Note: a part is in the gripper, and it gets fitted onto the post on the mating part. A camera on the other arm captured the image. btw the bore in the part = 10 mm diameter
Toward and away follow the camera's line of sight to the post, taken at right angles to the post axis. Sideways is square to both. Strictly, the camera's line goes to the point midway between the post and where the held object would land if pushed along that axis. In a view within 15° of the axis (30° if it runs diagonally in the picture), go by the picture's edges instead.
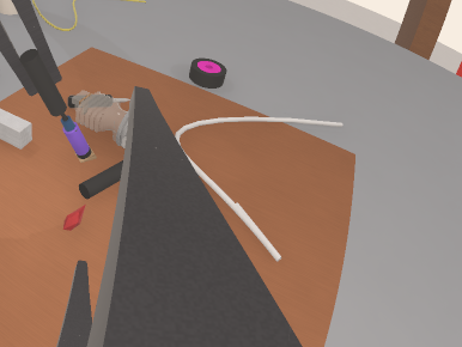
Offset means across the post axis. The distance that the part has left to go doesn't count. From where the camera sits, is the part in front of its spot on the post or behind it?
in front

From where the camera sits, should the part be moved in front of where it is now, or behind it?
behind
